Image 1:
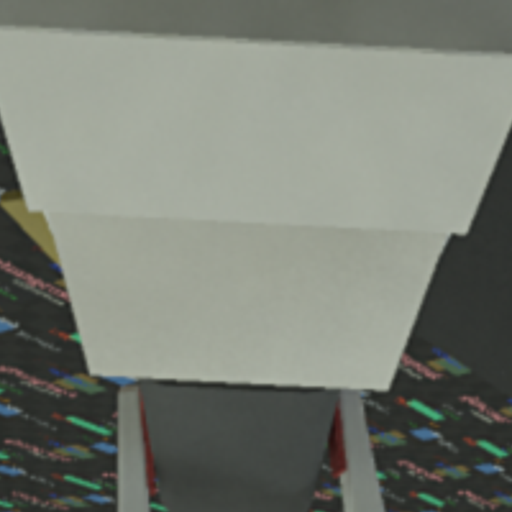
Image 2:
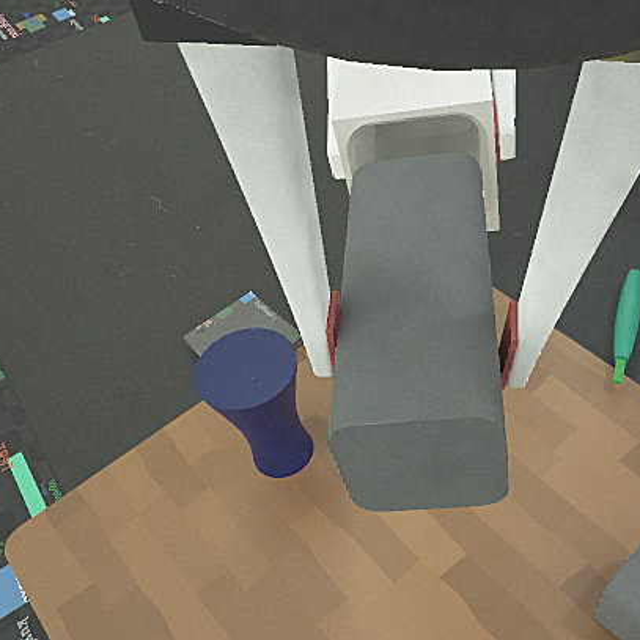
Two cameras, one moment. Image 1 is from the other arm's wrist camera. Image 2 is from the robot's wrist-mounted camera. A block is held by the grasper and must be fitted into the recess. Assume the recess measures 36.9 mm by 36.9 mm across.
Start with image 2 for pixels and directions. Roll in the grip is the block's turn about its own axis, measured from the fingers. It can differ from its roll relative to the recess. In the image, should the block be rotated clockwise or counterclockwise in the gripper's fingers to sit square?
clockwise
